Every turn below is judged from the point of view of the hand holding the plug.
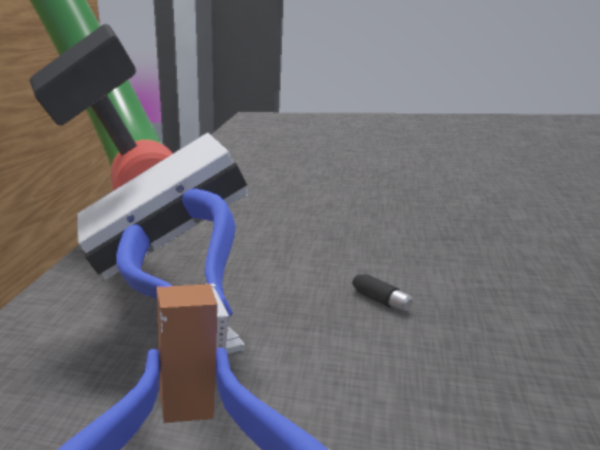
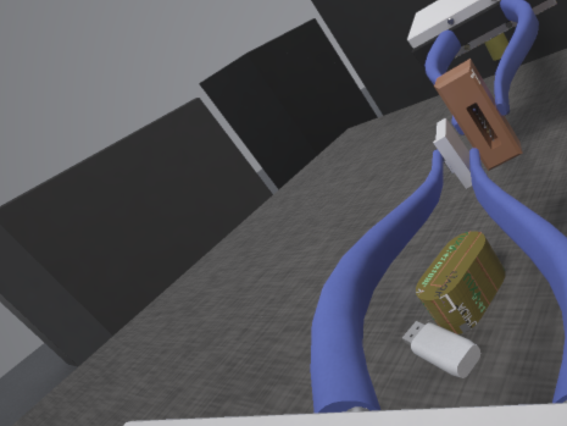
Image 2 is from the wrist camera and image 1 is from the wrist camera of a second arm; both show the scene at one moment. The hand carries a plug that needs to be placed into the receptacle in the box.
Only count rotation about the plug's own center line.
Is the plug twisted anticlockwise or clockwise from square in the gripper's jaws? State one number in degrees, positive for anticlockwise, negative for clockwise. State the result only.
30.5

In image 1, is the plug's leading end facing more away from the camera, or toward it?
Toward

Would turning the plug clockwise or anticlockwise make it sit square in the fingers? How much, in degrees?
Clockwise, 30.5°
